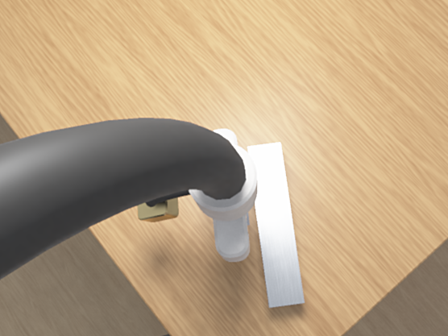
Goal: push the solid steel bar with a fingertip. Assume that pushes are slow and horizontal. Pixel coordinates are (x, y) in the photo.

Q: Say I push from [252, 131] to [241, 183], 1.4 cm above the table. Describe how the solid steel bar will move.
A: It slides, and turns counterclockwise by about 10° (seen from above).
